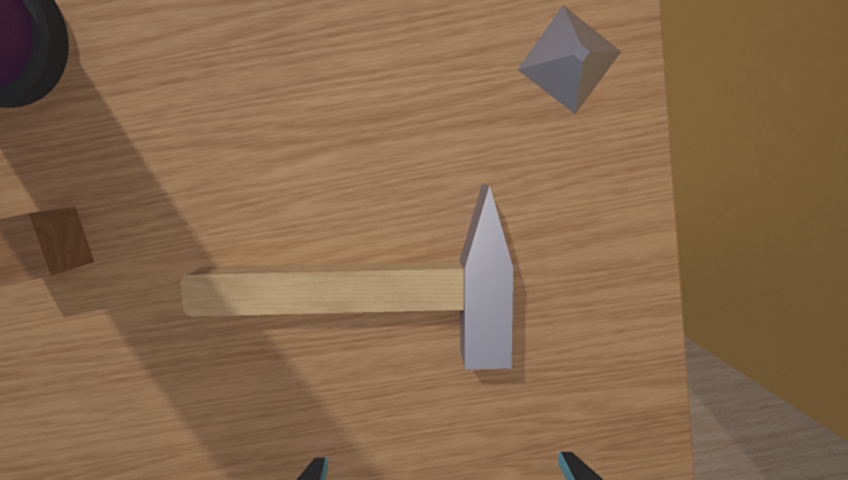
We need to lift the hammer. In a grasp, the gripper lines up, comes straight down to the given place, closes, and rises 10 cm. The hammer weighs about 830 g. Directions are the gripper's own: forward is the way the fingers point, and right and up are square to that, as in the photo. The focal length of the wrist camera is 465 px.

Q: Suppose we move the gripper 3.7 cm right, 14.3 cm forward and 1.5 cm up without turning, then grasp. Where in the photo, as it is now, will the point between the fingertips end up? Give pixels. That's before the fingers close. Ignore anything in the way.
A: (486, 296)

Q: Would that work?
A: No.

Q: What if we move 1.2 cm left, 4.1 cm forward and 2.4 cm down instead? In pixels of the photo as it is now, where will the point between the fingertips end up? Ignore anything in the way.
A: (410, 450)
